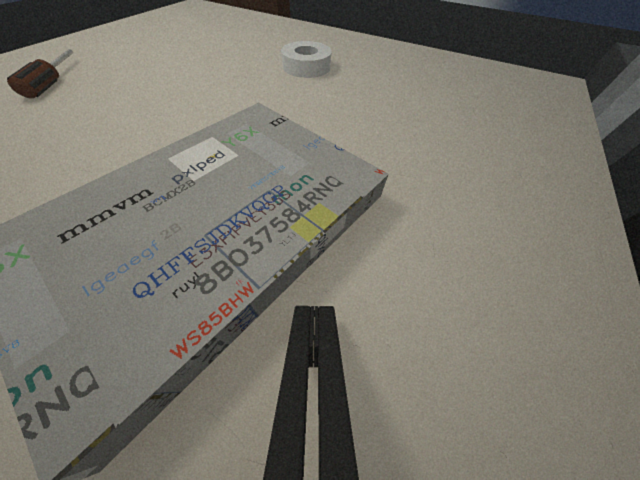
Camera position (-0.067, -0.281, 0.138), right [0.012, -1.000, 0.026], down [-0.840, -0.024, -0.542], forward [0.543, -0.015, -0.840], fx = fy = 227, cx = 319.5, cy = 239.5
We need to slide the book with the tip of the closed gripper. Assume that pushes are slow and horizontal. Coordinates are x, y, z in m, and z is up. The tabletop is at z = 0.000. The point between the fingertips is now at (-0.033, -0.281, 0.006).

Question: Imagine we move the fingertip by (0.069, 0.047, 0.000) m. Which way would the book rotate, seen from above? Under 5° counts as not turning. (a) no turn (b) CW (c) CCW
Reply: c

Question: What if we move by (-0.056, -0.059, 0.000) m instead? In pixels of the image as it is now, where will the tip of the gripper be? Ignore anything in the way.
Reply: (445, 447)

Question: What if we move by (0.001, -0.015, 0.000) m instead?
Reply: (340, 312)

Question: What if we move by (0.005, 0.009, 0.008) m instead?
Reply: (298, 300)
